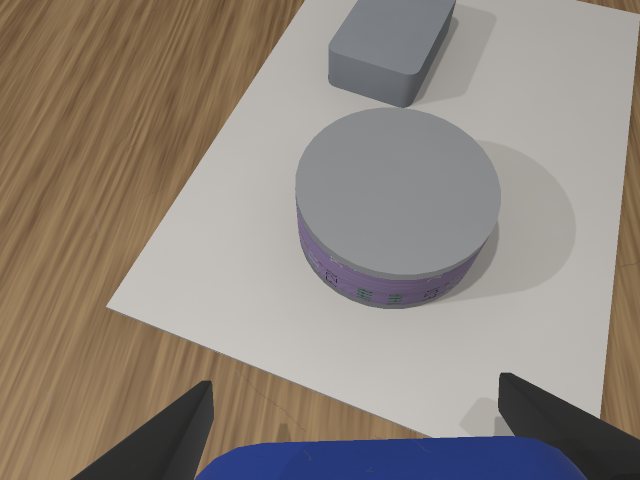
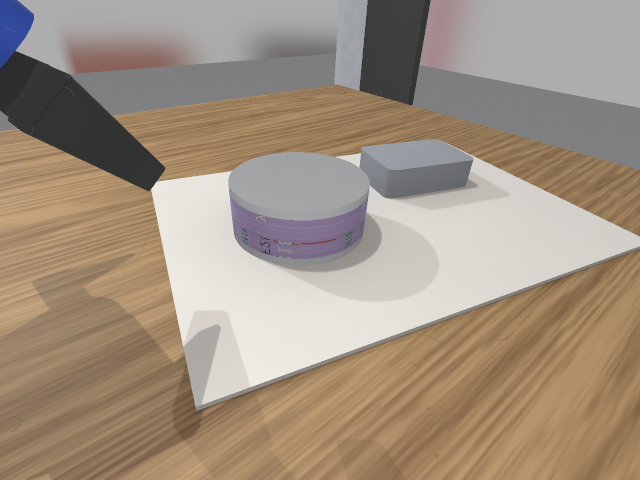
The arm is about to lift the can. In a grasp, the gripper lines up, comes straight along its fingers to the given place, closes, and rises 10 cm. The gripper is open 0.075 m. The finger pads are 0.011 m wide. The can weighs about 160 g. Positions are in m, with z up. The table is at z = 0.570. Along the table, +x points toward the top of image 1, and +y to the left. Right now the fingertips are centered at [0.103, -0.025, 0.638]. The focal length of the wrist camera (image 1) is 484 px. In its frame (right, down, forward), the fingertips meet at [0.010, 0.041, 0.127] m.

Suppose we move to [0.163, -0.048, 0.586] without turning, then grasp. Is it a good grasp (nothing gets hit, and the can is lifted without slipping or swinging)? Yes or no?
No
